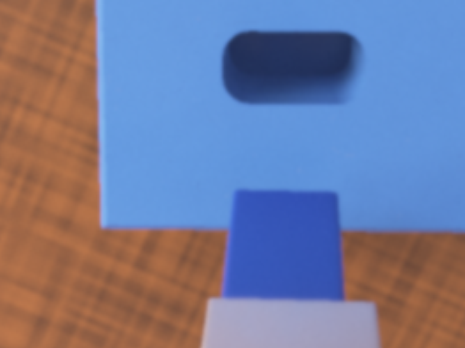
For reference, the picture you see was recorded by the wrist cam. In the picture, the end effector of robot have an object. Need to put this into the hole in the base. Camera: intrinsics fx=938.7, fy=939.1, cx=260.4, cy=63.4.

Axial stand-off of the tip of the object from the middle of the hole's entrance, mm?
Can't tell exactly when looking along the axis: probably 9 to 26 mm. A side view would help.

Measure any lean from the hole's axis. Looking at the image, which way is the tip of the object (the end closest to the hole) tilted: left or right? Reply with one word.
right
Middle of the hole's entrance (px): (293, 68)
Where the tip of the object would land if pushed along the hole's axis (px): (284, 179)
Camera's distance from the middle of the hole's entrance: 15.5 cm

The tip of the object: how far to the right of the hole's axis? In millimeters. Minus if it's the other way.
-1

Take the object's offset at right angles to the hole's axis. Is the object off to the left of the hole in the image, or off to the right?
It's off to the left.

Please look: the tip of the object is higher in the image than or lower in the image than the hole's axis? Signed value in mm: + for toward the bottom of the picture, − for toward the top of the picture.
19

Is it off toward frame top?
No

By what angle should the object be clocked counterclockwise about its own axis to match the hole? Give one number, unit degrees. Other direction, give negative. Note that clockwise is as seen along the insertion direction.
0.0

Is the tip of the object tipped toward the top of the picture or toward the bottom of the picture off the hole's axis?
Up

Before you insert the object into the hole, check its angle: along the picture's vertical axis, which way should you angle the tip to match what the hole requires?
Down
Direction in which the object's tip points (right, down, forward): [0.04, -0.45, 0.89]
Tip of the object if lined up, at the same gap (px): (295, 80)
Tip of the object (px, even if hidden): (285, 199)
